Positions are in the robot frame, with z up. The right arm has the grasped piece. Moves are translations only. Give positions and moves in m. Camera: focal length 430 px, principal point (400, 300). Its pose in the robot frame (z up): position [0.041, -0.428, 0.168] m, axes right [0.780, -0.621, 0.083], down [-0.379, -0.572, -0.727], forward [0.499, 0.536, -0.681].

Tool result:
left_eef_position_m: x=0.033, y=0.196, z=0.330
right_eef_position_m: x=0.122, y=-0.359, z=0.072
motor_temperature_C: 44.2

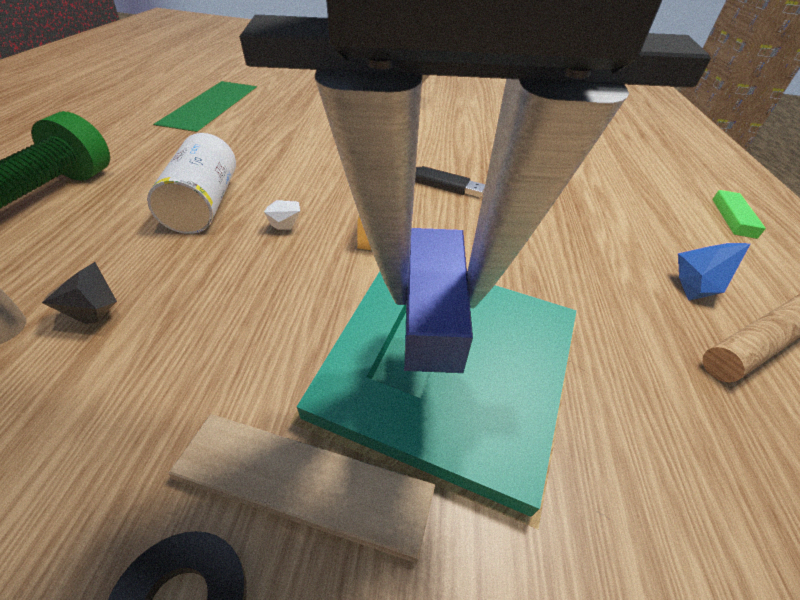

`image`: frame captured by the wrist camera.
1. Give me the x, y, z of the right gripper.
x=0.122, y=-0.359, z=0.072
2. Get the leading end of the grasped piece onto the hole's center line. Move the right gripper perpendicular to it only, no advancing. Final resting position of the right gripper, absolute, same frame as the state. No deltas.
x=0.125, y=-0.349, z=0.073
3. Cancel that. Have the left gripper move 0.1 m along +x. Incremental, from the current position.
x=0.100, y=0.000, z=0.000
